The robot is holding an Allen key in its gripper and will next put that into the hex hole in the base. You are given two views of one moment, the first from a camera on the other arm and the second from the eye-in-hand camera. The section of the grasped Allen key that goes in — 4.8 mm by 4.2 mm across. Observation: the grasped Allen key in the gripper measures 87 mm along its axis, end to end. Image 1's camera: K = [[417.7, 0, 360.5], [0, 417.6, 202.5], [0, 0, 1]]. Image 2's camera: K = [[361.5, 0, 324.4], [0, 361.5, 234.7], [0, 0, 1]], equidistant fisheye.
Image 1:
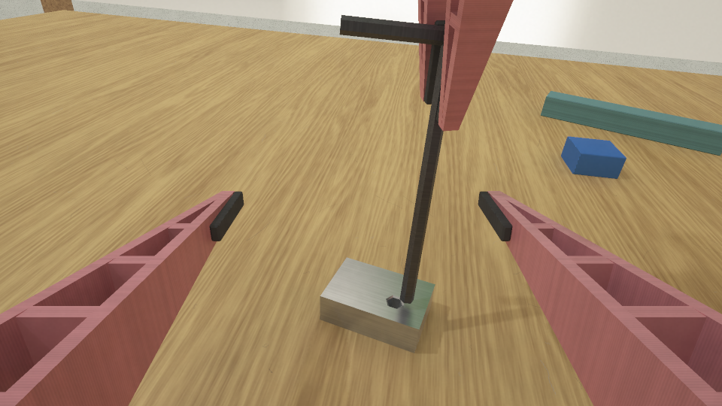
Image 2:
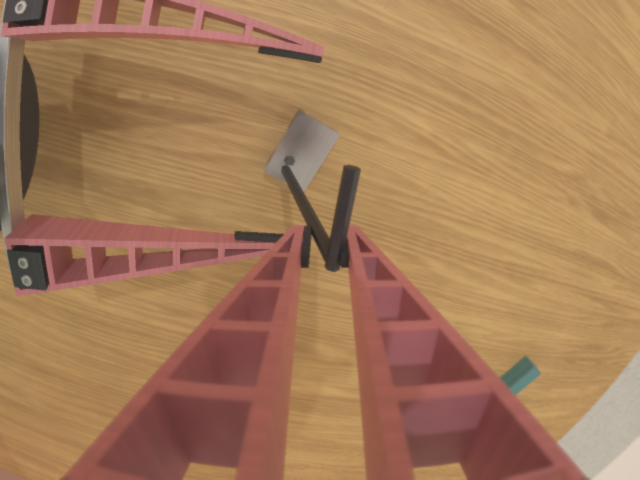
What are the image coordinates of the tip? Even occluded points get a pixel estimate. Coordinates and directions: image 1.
x=406, y=300
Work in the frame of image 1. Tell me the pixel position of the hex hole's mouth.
x=394, y=301
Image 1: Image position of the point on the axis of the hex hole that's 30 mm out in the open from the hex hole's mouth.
x=405, y=231
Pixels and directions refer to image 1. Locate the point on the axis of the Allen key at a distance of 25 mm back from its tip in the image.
x=417, y=235
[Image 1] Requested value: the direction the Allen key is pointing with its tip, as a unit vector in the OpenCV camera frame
[-0.10, 0.92, 0.38]
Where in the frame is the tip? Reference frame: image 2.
x=285, y=169
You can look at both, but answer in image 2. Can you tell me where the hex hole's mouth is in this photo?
x=289, y=161
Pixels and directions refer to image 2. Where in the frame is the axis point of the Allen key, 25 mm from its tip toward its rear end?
x=294, y=187
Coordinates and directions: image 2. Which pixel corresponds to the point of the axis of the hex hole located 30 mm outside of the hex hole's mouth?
x=291, y=178
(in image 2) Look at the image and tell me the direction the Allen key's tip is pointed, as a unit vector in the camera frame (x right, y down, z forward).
[-0.27, -0.49, 0.83]
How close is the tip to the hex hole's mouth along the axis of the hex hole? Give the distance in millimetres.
2.5 mm
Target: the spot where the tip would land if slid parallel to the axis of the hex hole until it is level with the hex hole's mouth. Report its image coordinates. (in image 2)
x=285, y=167
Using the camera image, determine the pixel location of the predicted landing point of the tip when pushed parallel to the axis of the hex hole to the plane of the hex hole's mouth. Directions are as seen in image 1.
x=405, y=305
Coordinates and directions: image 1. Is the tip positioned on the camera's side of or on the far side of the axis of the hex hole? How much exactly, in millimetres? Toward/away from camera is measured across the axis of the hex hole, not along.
0.8 mm to the camera's side
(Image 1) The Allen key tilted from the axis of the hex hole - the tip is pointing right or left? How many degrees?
0°
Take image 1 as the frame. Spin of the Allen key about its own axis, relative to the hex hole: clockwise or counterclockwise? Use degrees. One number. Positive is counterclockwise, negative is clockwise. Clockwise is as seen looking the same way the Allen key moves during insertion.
23
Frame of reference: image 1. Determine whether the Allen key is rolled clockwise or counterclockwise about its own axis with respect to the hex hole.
counterclockwise
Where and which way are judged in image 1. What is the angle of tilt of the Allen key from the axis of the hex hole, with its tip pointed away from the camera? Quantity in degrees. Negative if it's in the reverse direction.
-9
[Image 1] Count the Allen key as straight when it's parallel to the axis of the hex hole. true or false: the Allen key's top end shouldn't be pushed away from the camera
true
